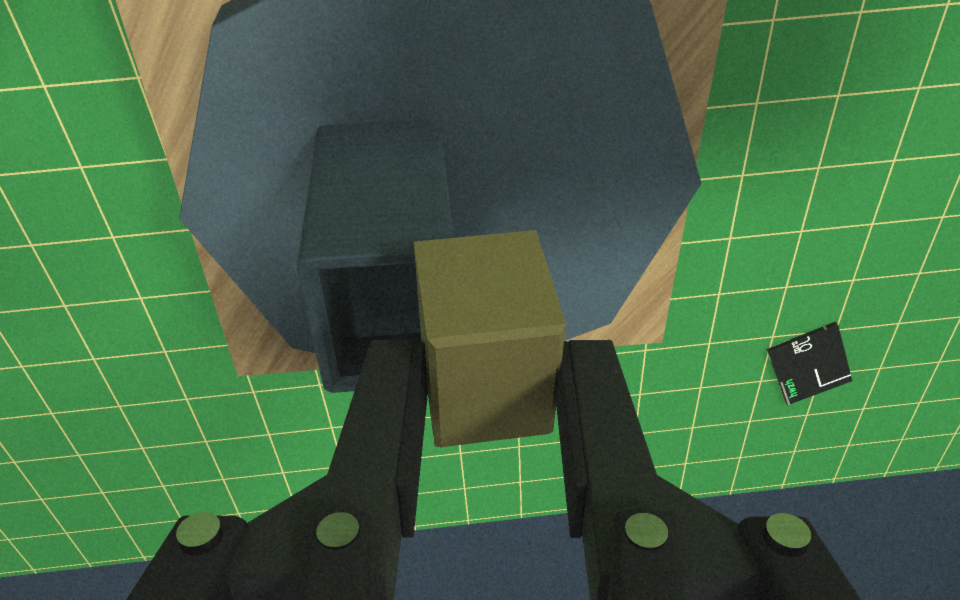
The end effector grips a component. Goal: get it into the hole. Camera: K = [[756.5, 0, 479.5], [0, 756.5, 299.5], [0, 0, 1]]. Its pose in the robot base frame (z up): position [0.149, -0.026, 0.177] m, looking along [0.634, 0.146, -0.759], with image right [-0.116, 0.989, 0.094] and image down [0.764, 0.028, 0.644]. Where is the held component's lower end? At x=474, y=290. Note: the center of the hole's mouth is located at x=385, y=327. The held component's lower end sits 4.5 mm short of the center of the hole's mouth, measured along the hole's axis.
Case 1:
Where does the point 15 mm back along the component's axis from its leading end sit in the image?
x=489, y=357

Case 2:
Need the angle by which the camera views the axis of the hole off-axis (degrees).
42.2°

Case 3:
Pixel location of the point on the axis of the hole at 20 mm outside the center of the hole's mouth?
x=385, y=412

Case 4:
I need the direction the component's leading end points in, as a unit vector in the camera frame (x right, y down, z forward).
[-0.15, -0.69, 0.70]

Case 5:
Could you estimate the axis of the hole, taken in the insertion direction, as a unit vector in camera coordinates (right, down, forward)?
[-0.09, -0.64, 0.76]

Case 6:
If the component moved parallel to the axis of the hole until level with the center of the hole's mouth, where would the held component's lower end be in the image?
x=472, y=273

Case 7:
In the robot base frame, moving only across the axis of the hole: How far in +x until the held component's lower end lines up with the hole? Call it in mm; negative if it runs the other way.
12.9

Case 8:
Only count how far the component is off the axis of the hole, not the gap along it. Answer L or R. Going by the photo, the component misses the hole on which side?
R

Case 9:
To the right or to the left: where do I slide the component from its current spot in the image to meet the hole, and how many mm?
To the left, 15.7 mm

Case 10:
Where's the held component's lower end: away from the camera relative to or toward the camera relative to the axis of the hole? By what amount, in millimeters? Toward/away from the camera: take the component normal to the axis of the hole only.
toward, 11.1 mm

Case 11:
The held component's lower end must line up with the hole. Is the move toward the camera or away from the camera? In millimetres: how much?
away, 11.1 mm

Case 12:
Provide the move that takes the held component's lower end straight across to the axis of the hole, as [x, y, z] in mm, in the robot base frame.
[12.9, -14.3, 0.0]

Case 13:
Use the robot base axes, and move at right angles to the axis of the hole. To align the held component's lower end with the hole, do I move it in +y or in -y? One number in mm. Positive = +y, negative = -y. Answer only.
-14.3

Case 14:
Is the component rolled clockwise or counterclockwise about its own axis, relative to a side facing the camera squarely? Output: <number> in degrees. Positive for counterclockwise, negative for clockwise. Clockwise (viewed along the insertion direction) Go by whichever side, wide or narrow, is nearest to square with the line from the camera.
-8.4

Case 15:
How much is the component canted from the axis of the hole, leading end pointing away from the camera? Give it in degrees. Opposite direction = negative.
-4.2

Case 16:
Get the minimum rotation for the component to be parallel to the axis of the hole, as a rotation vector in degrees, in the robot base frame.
[4, -4, 0]

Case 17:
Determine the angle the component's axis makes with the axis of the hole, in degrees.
5.3°
